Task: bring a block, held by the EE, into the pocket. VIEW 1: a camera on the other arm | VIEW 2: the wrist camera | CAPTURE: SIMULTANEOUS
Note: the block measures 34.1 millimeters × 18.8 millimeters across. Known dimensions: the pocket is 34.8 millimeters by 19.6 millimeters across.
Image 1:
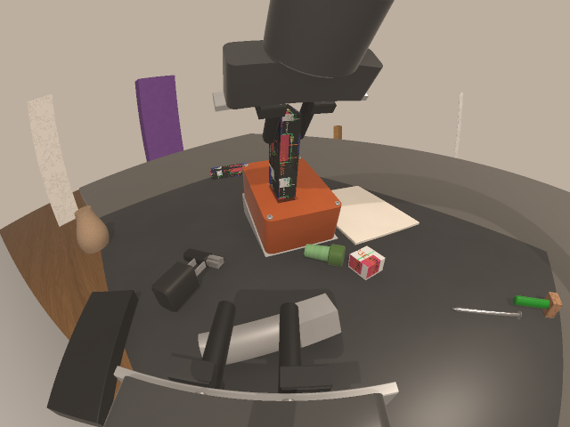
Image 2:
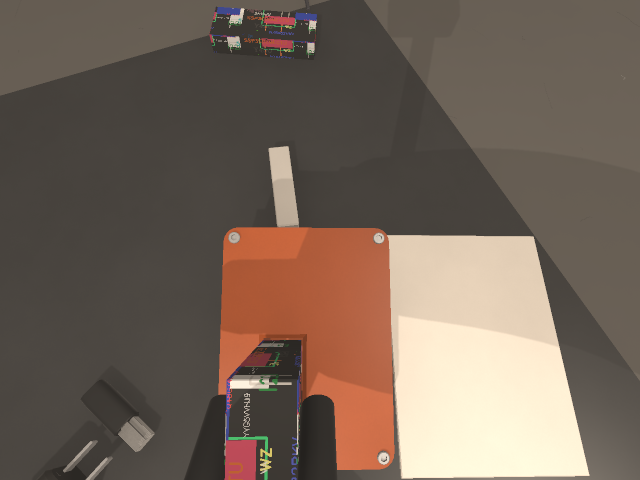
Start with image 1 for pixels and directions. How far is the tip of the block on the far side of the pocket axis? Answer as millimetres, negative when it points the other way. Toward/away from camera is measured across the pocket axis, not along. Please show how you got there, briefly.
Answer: Leading end at (281, 189), pocket at (281, 191)
Gap along the axis ≈ 2.4 mm
Pushed straight in, it lands at (281, 191)
Its miss has a component of 0.0 px closer to the camera
Scale that way ≈ 0.53 px/mm
Offset = 0.0 / 0.53 = 0.0 mm
Final answer: 0.0
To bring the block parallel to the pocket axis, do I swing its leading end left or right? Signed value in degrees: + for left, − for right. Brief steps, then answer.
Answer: Leading end at (281, 189)
50 mm back along its center line: (283, 147)
If it were straight, that would be at (283, 147)
The difference has a component of 0.1 px right
At about 1.03 px/mm, that's 0.1 / 1.03 = 0.1 mm
Its back end leans asin(0.1 / 50) = 0° that way
Final answer: 0
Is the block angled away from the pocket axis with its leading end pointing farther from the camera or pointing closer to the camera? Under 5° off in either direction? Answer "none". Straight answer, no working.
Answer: none
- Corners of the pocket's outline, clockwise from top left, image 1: (268, 184), (284, 181), (295, 198), (278, 201)
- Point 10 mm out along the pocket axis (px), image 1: (282, 183)
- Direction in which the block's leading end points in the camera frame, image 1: [-0.04, 0.76, 0.65]
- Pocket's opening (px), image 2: (282, 374)
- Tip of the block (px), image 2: (282, 375)
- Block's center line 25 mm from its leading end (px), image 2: (278, 388)
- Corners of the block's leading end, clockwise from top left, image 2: (263, 339), (301, 339), (301, 412), (261, 413)
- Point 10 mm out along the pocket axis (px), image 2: (281, 379)
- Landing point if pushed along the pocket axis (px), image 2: (282, 374)
